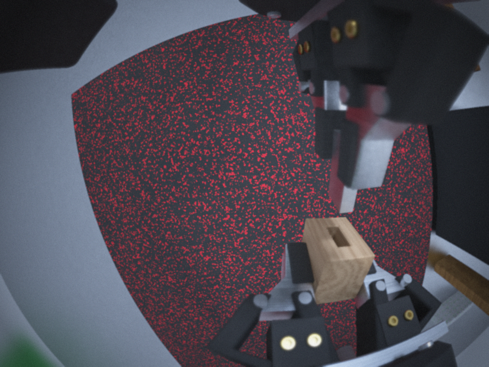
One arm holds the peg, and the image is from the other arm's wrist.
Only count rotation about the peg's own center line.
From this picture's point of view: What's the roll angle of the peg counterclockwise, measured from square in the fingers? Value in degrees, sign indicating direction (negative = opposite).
-2
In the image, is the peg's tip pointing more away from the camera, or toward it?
away
